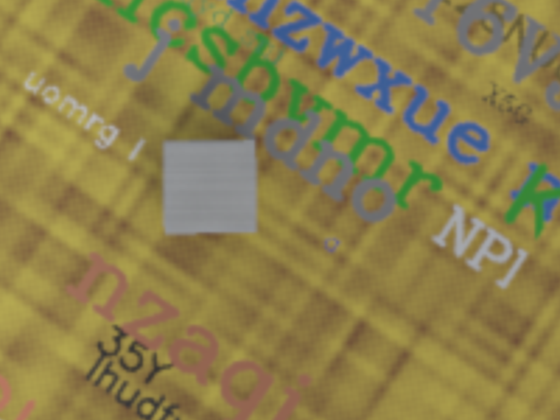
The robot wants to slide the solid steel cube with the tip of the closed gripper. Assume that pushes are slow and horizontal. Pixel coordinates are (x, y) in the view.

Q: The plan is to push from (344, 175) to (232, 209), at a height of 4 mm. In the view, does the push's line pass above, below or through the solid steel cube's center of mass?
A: Below it

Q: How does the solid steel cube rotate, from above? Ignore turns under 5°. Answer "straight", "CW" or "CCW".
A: CW
